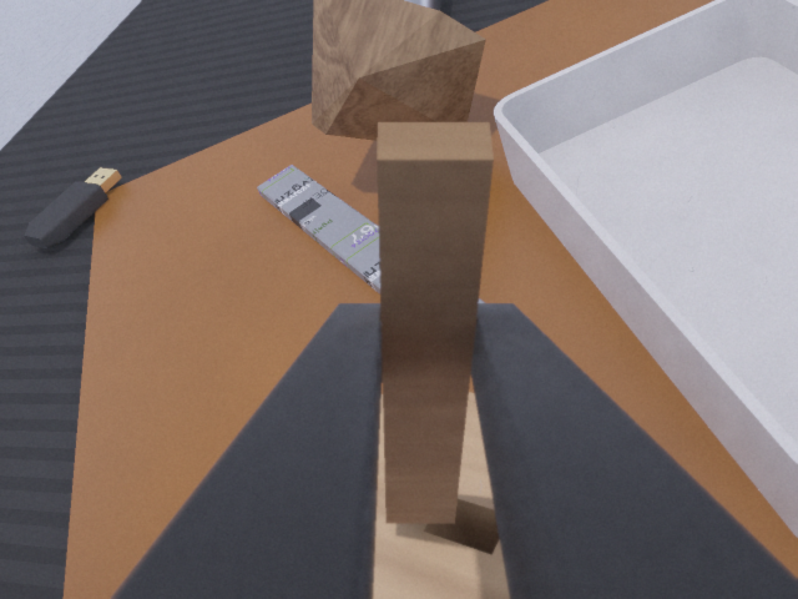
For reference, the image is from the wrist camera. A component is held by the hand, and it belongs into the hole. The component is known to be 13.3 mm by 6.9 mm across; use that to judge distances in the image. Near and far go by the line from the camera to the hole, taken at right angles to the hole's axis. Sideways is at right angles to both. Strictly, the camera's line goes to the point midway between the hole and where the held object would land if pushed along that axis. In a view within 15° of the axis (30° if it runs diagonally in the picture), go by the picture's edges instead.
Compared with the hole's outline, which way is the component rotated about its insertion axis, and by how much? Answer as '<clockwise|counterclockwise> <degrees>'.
counterclockwise 29
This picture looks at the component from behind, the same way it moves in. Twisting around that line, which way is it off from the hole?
Counterclockwise.
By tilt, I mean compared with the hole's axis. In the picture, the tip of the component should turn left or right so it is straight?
right
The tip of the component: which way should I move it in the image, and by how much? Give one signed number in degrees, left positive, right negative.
-15°
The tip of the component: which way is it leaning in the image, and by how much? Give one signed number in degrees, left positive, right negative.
15°
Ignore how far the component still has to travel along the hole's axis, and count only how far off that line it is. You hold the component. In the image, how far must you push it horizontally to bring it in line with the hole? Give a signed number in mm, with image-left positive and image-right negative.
-7 mm
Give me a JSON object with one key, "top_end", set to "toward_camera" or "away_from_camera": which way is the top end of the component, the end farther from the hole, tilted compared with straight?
{"top_end": "toward_camera"}
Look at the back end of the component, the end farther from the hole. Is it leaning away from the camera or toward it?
Toward it
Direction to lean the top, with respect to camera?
Away from the camera.
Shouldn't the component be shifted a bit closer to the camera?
Yes
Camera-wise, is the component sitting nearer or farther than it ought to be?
farther
